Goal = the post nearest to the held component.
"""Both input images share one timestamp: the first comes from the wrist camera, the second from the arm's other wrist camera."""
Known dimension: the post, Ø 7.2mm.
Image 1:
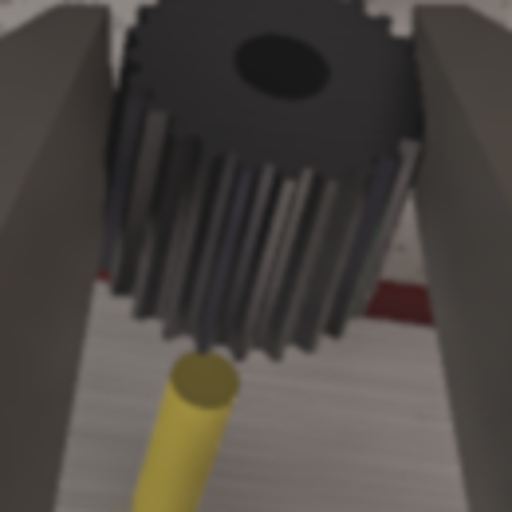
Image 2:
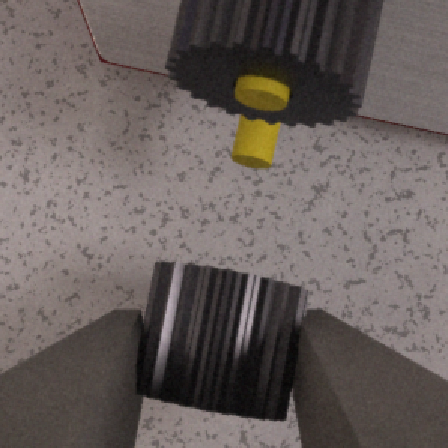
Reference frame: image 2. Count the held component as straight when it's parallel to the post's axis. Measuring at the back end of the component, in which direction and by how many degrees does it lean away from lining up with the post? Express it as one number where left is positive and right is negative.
-2°
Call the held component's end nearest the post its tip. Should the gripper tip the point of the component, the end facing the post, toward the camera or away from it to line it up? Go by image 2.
Away from it
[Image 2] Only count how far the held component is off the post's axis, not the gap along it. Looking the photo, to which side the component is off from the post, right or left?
Right
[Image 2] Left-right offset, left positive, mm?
-1.1 mm
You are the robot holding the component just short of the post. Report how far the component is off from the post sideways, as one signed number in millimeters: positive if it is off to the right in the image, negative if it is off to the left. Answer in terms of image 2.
+1.1 mm
